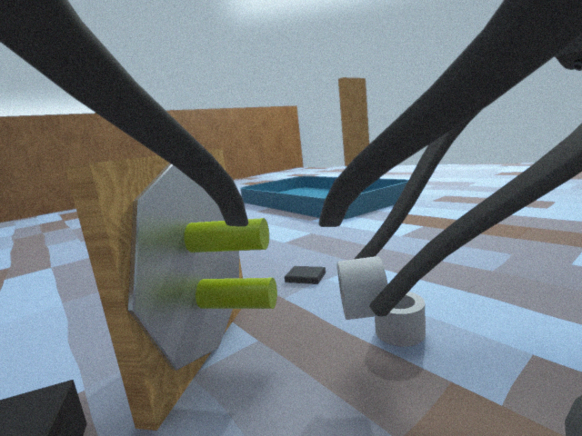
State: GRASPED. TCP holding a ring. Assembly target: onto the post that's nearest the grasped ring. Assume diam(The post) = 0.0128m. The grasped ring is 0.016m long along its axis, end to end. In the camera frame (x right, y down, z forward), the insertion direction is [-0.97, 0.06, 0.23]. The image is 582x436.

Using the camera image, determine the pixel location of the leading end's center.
(341, 290)
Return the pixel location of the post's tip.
(273, 293)
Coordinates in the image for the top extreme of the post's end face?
(273, 277)
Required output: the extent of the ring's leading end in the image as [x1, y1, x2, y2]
[336, 261, 345, 319]
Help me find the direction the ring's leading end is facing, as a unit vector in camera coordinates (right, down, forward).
[-0.99, 0.14, 0.07]
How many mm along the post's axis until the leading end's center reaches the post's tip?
28.8 mm
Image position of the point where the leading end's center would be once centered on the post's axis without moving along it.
(342, 292)
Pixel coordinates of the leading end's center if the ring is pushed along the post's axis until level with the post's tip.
(269, 291)
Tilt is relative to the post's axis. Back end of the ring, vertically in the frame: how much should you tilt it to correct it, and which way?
6°, down
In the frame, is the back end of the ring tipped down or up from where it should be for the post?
up
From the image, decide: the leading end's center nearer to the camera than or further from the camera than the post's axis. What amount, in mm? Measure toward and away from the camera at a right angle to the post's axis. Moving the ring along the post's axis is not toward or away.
Nearer, 4.6 mm
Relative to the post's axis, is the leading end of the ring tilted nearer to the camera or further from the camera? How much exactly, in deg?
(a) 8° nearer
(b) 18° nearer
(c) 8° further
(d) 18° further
a
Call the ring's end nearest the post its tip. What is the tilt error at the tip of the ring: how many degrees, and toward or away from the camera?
8° toward the camera
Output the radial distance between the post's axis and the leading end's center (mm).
4.7 mm
